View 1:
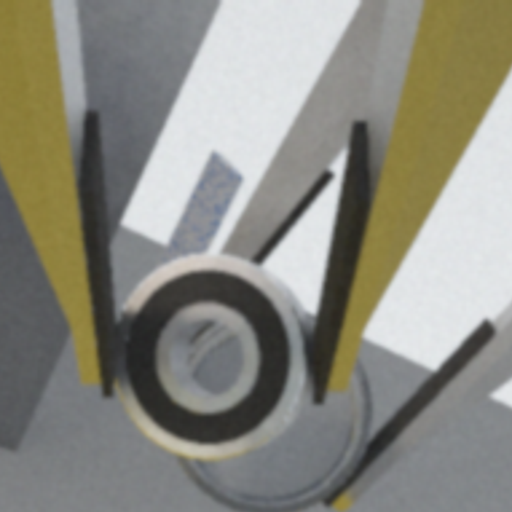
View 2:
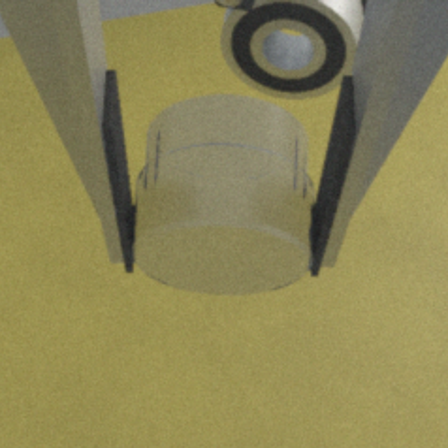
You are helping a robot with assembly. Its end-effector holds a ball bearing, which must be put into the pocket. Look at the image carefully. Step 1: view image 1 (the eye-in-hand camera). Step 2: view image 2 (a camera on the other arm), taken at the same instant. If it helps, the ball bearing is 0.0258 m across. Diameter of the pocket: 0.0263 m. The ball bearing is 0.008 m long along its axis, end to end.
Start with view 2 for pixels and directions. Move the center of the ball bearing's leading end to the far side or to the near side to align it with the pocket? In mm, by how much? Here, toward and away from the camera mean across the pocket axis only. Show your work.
Leading end at (287, 50), pocket at (227, 143)
Gap along the axis ≈ 17.9 mm
Pushed straight in, it lands at (284, 138)
Its miss has a component of 6.5 px to the near side
Scale that way ≈ 2.97 px/mm
Offset = 6.5 / 2.97 = 2.2 mm
Answer: 2.2 mm to the far side
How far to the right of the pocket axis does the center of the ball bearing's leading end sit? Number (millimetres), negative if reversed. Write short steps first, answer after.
Leading end at (287, 50), pocket at (227, 143)
Gap along the axis ≈ 17.9 mm
Pushed straight in, it lands at (284, 138)
Its miss has a component of 57.3 px right
Scale that way ≈ 5.39 px/mm
Offset = 57.3 / 5.39 = 10.6 mm
Answer: 10.6
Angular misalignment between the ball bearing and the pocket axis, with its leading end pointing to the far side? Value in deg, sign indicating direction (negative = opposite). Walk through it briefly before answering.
Leading end at (287, 50)
10 mm back along its center line: (296, 8)
If it were straight, that would be at (289, 2)
The difference has a component of 4.6 px to the far side
At about 3.77 px/mm, that's 4.6 / 3.77 = 1.2 mm
Its back end leans asin(1.2 / 10) = 7° that way, so its leading end points to the near side
Answer: -7
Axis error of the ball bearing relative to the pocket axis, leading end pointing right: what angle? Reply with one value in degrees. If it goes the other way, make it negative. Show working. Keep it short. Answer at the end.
Leading end at (287, 50)
10 mm back along its center line: (296, 8)
If it were straight, that would be at (289, 2)
The difference has a component of 7.1 px right
At about 5.27 px/mm, that's 7.1 / 5.27 = 1.3 mm
Its back end leans asin(1.3 / 10) = 7° that way, so its leading end points left
Answer: -7
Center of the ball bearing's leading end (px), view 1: (221, 358)
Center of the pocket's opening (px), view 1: (268, 417)
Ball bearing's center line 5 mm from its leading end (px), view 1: (213, 358)
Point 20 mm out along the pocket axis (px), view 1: (266, 426)
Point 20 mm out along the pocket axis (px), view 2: (231, 46)
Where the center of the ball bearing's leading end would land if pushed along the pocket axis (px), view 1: (227, 357)
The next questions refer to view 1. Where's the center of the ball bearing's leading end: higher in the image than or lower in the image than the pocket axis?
Higher
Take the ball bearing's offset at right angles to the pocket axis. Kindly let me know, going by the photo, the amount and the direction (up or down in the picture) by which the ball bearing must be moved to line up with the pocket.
Down, 8.9 mm
